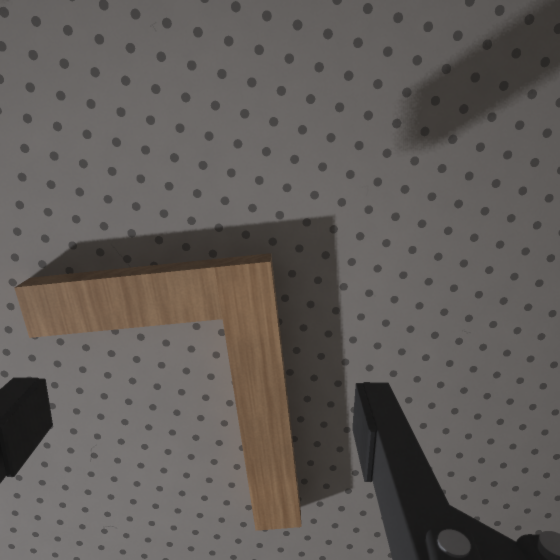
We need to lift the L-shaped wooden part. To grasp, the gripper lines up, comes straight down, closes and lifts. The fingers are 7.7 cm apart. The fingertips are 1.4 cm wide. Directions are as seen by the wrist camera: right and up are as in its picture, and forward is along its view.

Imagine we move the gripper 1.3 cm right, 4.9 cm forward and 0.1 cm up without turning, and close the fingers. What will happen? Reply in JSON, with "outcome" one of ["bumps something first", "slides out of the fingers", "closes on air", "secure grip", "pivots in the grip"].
{"outcome": "secure grip"}
